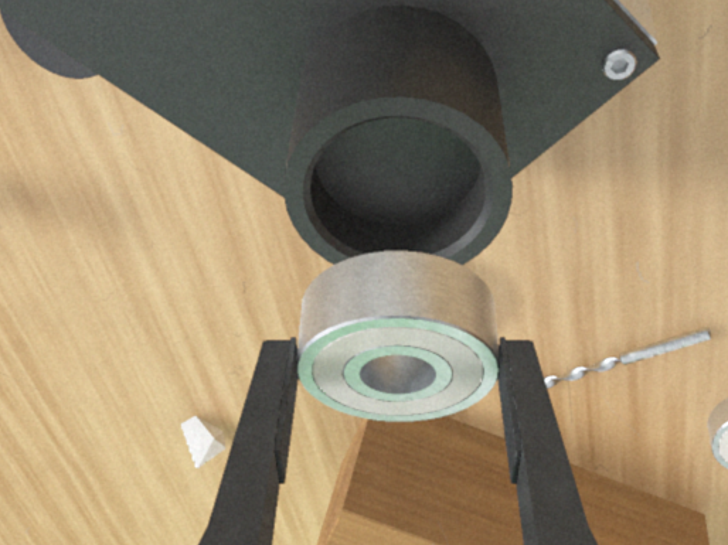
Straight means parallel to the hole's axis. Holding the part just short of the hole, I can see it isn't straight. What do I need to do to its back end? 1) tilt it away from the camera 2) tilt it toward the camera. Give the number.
2
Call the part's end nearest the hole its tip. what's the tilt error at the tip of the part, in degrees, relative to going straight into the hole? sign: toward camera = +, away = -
+9°
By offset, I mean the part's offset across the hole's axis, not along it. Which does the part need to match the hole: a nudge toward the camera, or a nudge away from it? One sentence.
It needs a nudge toward the camera.
